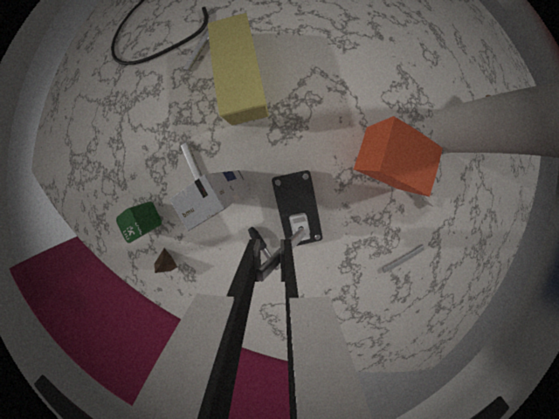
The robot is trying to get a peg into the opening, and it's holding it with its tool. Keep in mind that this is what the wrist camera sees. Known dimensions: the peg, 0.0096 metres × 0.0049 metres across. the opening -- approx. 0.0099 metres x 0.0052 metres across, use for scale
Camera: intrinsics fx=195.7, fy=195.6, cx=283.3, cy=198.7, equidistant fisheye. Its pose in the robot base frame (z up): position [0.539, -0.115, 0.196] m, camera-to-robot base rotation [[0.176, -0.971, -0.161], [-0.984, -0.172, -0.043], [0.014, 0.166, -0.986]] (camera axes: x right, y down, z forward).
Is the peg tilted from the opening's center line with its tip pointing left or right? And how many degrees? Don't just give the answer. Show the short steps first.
Tip at (301, 232)
50 mm back along its center line: (272, 262)
If it were straight, that would be at (310, 258)
The difference has a component of 37.6 px left
At about 1.57 px/mm, that's 37.6 / 1.57 = 23.9 mm
Its rear end leans asin(23.9 / 50) = 29° that way, so its tip points right
So: 29 deg right
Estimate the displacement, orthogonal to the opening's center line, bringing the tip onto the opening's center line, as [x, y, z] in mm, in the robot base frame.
[0.0, -0.1, 0.0]
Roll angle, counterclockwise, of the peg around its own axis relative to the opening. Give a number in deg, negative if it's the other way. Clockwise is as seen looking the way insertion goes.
-12
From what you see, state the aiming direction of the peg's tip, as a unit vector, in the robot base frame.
[0.19, -0.44, -0.88]
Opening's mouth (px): (301, 231)
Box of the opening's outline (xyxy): [298, 226, 305, 236]
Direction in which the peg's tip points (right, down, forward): [0.46, -0.26, 0.85]
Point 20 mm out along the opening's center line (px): (304, 239)
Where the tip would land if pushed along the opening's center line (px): (301, 231)
